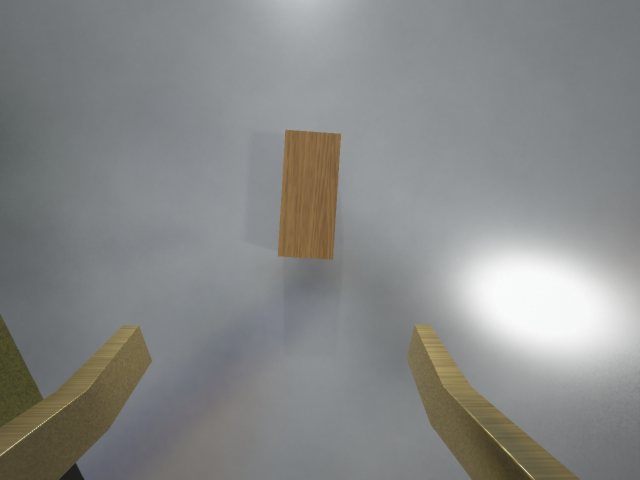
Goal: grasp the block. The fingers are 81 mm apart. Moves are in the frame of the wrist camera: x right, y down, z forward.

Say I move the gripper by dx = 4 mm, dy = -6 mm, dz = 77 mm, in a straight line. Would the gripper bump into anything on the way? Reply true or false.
false

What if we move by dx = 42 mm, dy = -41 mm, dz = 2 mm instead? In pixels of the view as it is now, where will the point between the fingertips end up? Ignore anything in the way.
[414, 212]

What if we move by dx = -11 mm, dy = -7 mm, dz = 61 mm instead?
[275, 286]

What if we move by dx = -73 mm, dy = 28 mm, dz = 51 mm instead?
[147, 360]

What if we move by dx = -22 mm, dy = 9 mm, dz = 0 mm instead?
[206, 373]

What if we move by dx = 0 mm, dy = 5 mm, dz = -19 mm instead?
[268, 395]

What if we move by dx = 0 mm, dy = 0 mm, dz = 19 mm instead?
[287, 324]

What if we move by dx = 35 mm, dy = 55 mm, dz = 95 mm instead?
[354, 371]

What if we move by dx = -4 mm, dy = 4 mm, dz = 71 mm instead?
[291, 302]
